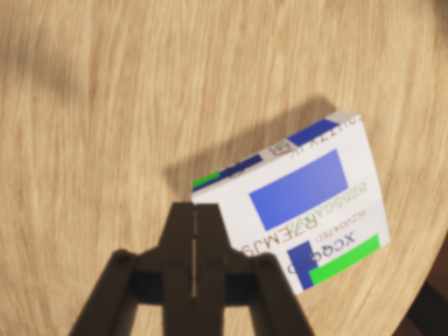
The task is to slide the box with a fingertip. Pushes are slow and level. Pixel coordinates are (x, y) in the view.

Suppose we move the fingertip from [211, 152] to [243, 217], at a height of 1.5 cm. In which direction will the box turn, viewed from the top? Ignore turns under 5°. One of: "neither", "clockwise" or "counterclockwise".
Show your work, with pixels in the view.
In the view, it goes mostly down.
The center of mass is at [301, 218].
The push's line passes left of the center of mass.
Pushing down, left of the center of mass, turns it counterclockwise.
Answer: counterclockwise
